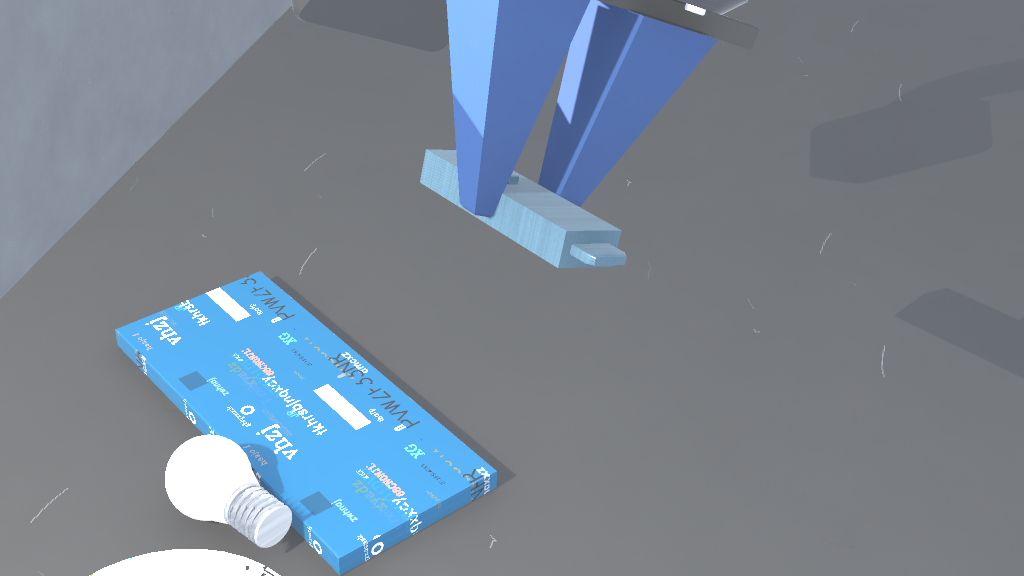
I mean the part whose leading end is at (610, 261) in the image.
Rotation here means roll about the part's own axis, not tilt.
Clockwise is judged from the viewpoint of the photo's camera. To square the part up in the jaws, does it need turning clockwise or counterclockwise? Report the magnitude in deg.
8° clockwise
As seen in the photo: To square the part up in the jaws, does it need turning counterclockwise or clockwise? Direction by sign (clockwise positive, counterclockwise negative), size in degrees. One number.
8
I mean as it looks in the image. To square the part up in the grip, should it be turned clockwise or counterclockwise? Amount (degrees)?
8° clockwise
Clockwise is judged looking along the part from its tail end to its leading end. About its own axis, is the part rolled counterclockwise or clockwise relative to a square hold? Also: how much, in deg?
8° clockwise
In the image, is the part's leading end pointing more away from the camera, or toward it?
toward
